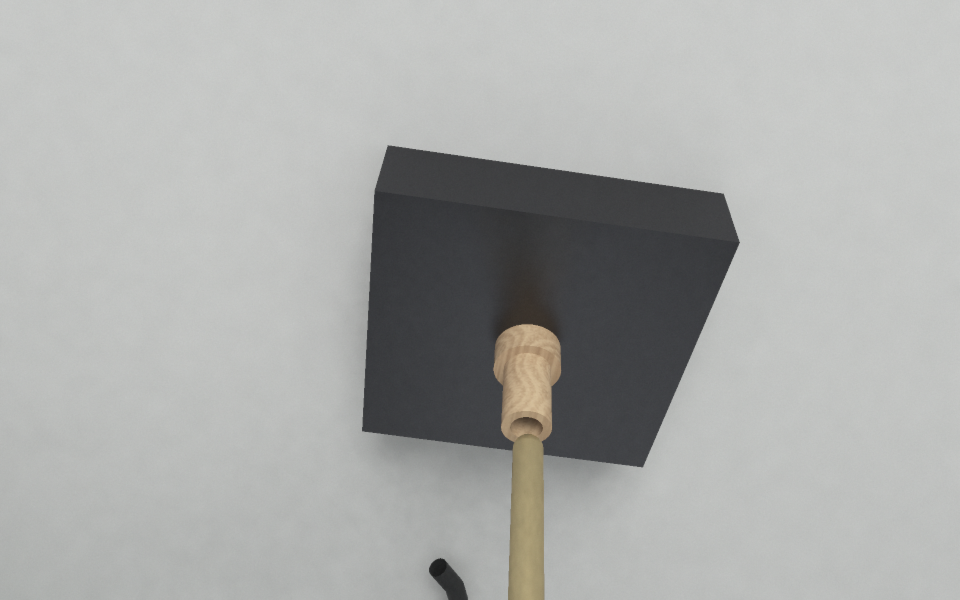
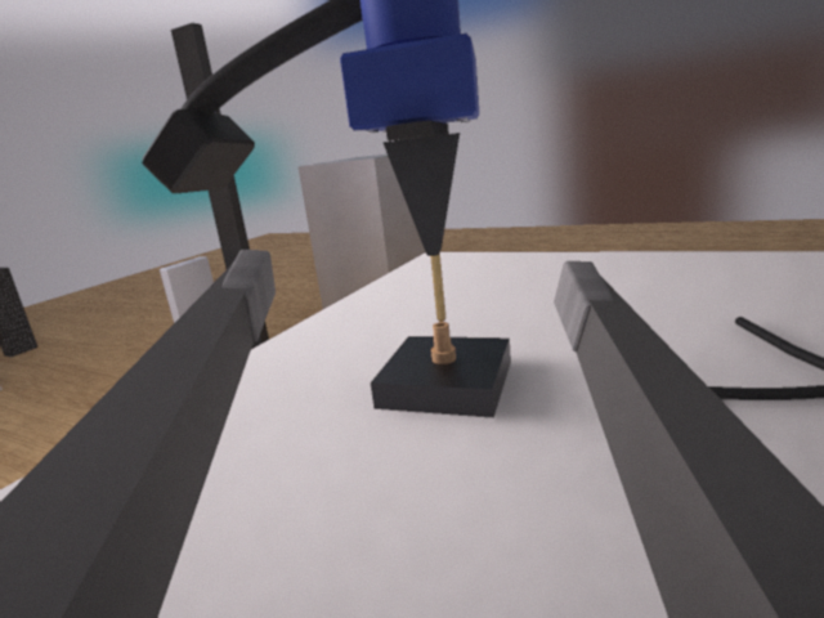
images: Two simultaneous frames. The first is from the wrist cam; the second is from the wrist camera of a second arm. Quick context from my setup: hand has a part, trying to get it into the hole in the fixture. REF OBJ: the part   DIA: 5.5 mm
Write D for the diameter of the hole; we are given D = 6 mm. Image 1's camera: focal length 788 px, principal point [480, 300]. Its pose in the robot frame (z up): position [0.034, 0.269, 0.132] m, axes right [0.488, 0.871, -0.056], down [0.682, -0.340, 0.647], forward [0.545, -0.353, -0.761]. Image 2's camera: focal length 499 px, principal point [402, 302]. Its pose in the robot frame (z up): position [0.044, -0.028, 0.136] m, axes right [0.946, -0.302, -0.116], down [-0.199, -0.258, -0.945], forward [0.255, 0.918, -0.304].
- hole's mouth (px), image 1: [526, 427]
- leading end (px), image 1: [528, 437]
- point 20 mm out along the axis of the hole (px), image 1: [525, 522]
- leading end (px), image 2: [441, 321]
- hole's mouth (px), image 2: [440, 324]
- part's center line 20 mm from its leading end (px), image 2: [438, 287]
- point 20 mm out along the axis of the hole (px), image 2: [437, 290]
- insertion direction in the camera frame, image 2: [0.12, 0.95, 0.30]
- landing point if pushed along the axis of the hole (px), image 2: [442, 324]
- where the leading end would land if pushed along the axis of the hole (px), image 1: [528, 430]
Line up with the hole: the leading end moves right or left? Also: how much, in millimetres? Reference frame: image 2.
0.7 mm left
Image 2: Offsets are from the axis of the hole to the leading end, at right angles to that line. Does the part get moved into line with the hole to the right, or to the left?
left
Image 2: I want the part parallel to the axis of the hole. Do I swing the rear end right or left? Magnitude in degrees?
0°
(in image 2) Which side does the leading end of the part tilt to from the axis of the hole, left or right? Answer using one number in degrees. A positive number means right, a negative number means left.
0
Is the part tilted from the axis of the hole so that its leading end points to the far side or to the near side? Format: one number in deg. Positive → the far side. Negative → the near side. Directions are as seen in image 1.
0
